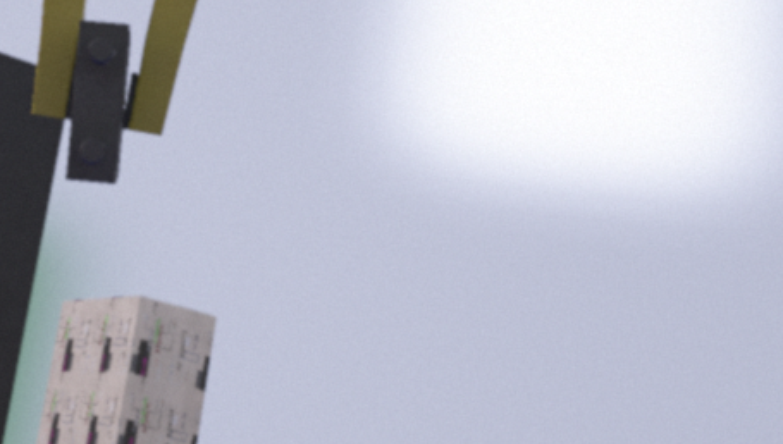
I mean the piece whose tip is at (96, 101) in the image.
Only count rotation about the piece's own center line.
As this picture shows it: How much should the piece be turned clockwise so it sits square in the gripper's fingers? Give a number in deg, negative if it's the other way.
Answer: +5
